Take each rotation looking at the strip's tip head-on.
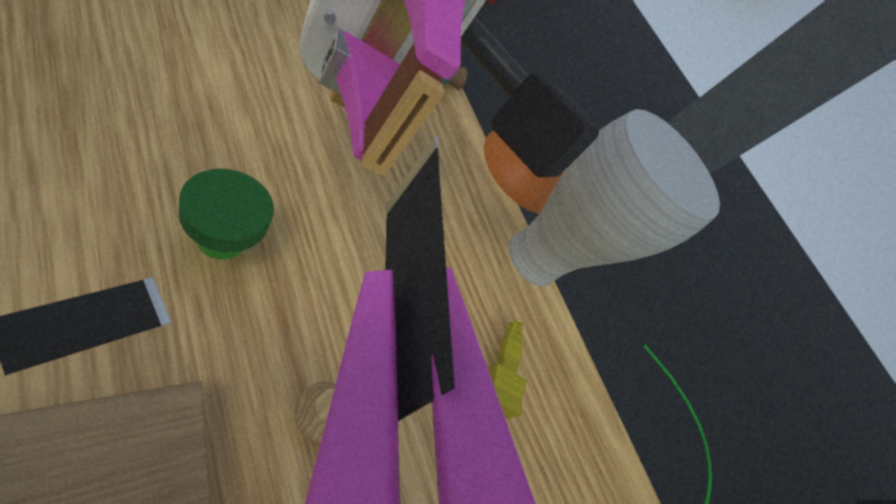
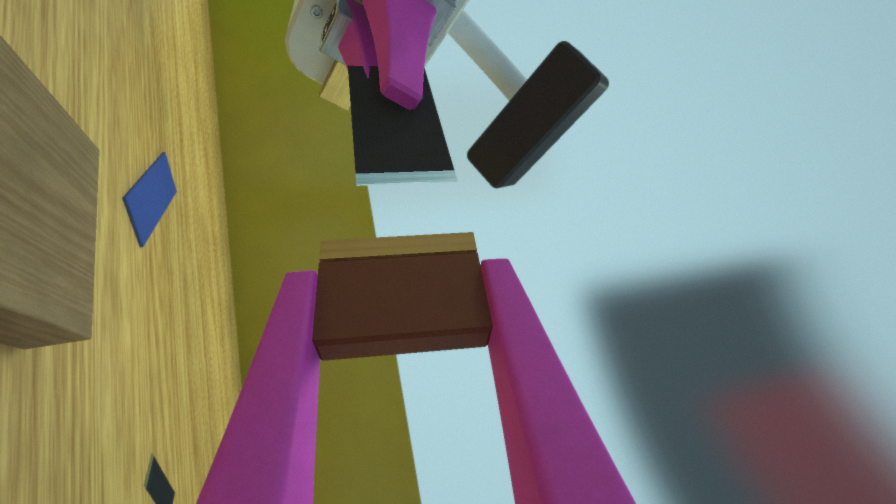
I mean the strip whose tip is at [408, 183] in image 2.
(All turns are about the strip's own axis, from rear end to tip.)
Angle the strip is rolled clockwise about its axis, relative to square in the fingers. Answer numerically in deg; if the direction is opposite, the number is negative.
-30
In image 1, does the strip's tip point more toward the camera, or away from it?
away
